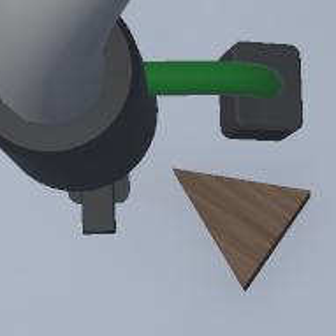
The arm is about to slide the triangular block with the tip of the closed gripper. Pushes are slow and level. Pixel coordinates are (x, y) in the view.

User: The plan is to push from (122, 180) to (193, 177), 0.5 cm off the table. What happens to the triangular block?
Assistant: It slides, and turns clockwise by about 10° (seen from above).
